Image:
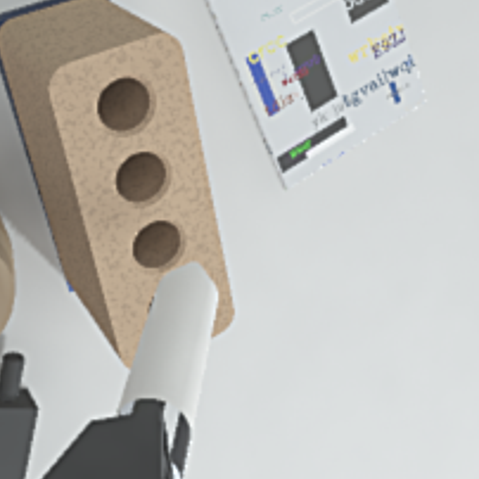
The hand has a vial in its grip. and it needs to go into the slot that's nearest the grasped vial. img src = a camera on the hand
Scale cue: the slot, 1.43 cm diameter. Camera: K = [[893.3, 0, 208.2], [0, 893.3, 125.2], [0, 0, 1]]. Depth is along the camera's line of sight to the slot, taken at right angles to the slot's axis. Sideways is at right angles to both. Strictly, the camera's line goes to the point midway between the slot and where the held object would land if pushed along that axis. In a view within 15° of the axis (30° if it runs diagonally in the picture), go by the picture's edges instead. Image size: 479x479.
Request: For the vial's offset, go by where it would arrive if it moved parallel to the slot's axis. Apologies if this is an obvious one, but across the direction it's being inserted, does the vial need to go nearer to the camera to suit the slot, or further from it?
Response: further

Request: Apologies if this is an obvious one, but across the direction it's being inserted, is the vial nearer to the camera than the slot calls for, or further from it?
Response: nearer

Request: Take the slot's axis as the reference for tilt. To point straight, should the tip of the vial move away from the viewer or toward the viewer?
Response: toward

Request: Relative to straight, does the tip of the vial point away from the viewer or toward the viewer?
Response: away

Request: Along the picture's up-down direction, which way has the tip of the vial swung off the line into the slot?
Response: Upward

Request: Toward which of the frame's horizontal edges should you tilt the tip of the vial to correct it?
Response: Toward the bottom edge

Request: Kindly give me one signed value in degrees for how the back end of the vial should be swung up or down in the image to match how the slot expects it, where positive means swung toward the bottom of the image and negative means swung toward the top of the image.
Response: -25°

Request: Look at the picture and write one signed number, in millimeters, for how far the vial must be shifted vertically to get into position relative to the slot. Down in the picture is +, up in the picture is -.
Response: -6.3 mm

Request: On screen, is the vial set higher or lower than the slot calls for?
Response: lower

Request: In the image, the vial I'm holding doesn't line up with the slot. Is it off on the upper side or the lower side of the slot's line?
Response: lower
